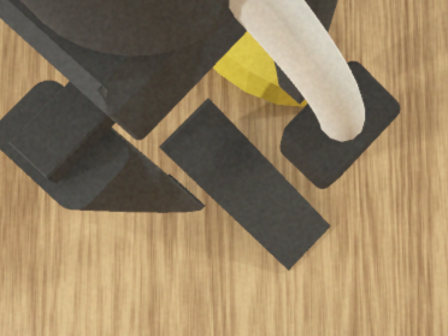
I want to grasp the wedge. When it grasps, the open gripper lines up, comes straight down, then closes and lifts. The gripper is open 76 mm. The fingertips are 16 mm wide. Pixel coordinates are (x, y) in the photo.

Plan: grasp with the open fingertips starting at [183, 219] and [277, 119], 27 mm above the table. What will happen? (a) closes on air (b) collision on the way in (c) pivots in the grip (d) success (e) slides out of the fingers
d
